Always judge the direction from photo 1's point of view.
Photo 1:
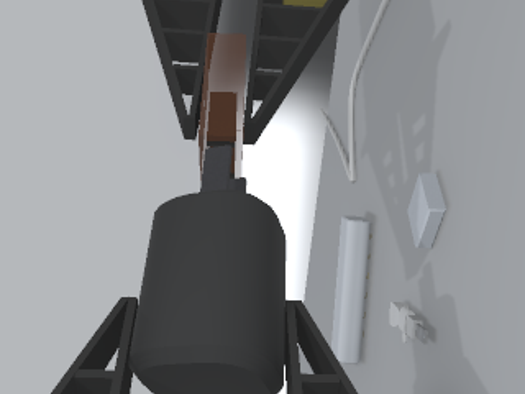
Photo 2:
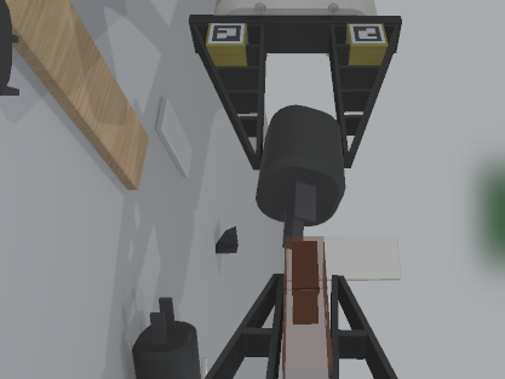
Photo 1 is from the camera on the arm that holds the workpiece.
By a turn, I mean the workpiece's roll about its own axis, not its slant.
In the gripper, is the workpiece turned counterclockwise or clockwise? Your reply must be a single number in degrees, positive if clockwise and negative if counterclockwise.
-18
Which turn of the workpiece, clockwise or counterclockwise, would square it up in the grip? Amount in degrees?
18° clockwise
